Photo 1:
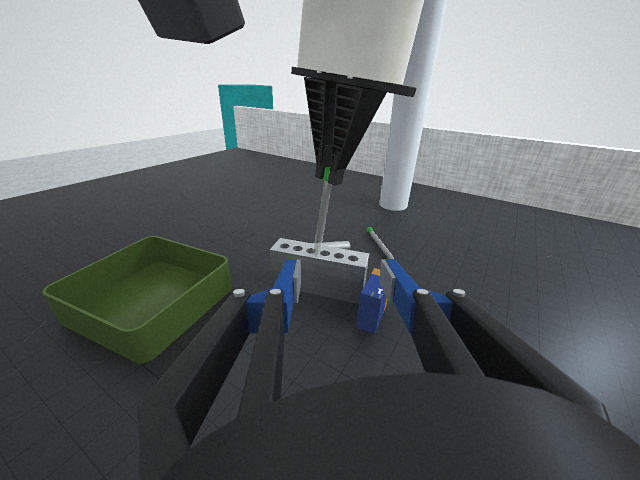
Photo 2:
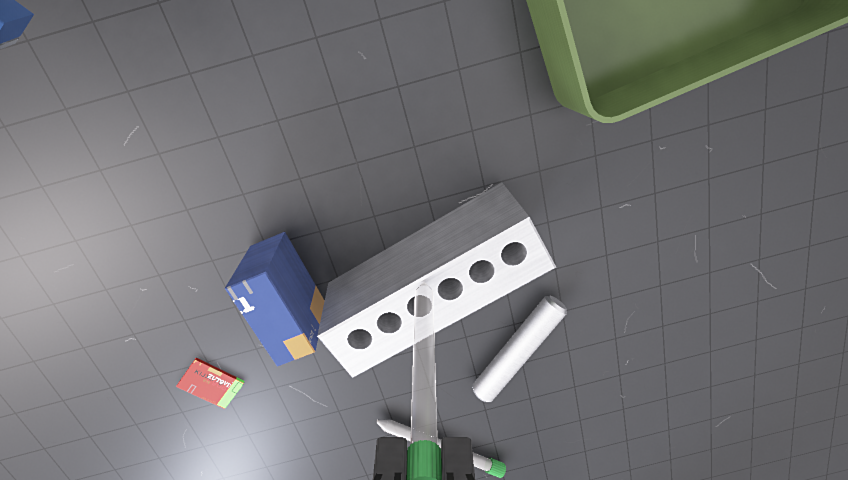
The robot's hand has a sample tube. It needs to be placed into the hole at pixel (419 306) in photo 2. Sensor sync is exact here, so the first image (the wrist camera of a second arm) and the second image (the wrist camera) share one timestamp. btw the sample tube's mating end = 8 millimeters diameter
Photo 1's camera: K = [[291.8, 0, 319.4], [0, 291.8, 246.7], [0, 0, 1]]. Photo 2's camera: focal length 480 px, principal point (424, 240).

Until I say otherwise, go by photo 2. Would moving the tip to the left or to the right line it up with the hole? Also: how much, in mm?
left, 3.6 mm
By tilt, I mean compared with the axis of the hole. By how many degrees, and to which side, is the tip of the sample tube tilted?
5° to the right
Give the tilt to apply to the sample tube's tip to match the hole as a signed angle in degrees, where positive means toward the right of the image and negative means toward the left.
-5°
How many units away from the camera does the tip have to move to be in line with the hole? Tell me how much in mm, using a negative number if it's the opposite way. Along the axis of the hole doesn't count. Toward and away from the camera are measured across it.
+11.4
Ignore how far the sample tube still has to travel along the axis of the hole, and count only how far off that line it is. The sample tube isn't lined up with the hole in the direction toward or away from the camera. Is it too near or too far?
Too near
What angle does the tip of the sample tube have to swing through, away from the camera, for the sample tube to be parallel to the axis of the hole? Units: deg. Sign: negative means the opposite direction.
+4
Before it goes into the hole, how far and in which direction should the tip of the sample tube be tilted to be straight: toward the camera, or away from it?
4° away from the camera
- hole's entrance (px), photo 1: (324, 253)
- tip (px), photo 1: (316, 255)
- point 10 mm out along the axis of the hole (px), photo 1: (325, 245)
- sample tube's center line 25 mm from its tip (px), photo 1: (319, 236)
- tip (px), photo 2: (424, 283)
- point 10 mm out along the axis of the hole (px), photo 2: (421, 318)
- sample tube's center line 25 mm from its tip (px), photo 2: (424, 317)
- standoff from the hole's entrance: 0.3 mm
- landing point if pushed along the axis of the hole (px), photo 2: (423, 283)
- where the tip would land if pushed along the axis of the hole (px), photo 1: (316, 256)
